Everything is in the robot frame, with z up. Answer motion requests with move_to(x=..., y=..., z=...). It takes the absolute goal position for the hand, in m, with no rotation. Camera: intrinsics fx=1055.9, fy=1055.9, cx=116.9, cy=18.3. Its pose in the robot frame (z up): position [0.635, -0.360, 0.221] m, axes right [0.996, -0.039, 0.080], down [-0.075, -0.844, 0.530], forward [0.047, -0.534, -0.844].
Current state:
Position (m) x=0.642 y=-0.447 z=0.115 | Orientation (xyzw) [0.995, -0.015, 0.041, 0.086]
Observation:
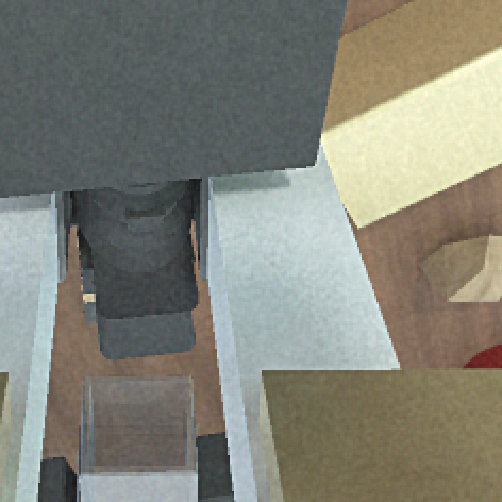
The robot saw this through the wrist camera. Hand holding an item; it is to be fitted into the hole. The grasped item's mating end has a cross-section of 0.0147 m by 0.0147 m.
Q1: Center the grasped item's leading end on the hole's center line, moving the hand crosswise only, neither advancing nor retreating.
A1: move_to(x=0.642, y=-0.447, z=0.118)

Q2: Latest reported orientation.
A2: [0.995, -0.015, 0.041, 0.086]
